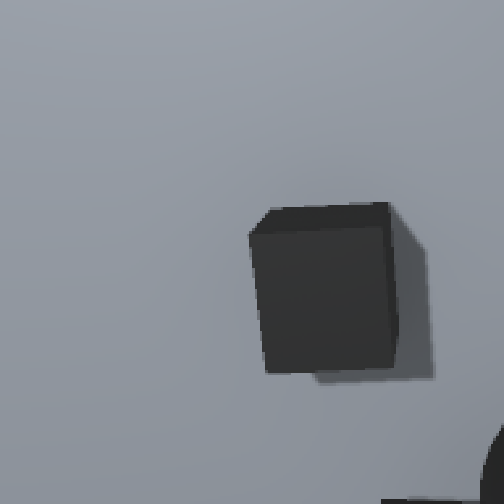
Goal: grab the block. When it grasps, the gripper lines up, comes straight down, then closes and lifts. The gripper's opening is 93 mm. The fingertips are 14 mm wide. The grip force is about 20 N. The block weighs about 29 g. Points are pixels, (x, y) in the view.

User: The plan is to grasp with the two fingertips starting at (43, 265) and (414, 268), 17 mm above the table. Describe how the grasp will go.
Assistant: It's held firmly, and lifts cleanly.
